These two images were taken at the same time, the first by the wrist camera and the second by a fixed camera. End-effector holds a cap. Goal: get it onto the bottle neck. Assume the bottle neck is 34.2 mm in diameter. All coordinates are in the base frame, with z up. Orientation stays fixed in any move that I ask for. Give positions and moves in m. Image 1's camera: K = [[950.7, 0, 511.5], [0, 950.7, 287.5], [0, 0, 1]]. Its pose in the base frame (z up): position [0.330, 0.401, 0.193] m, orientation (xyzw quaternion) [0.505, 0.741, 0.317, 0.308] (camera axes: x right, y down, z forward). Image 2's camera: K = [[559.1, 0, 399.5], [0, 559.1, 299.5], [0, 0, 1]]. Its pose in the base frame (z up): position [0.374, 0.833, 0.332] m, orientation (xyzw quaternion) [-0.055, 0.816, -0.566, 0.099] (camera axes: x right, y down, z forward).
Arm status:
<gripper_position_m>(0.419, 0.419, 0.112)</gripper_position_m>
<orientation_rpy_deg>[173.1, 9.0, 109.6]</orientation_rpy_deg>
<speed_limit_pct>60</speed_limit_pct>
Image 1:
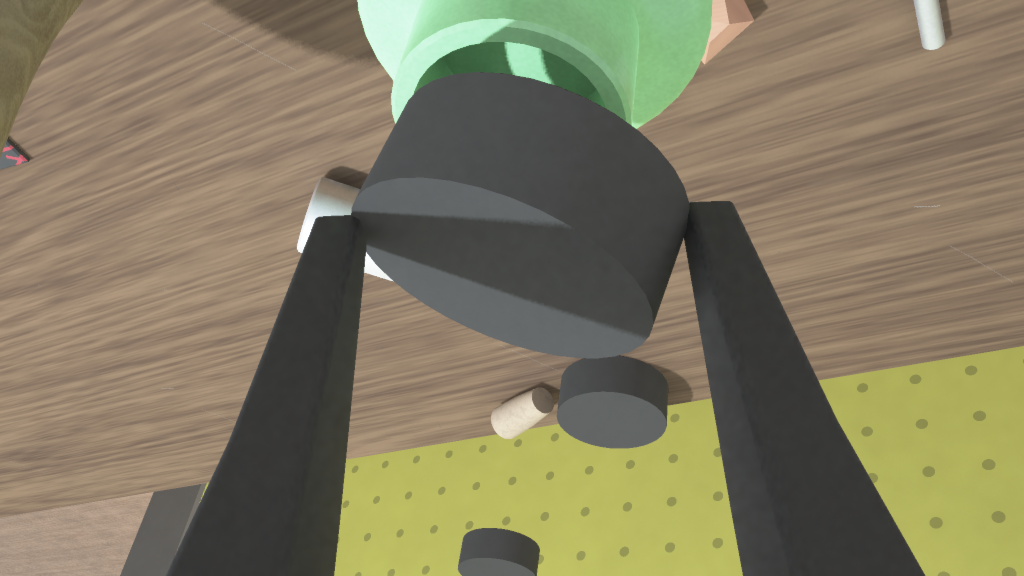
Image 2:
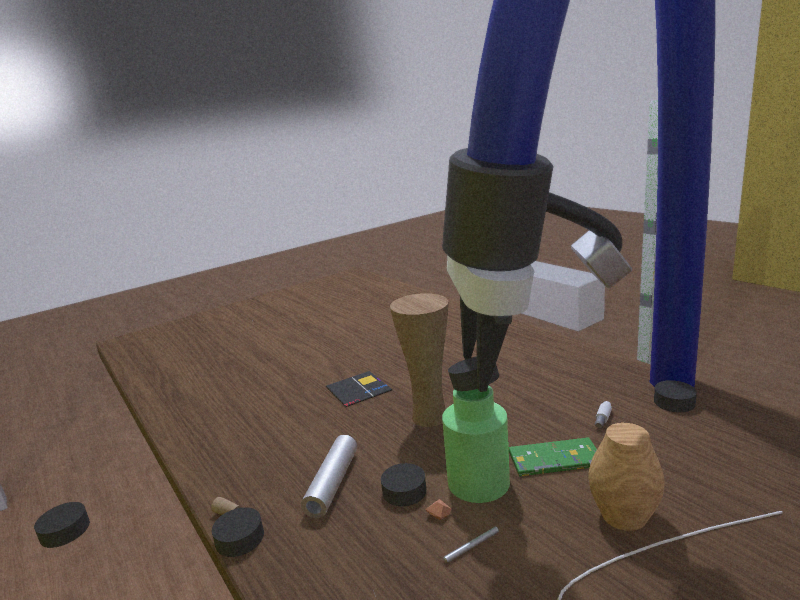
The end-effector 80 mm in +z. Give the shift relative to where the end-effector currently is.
(0.000, 0.000, 0.080)

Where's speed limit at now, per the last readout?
60%
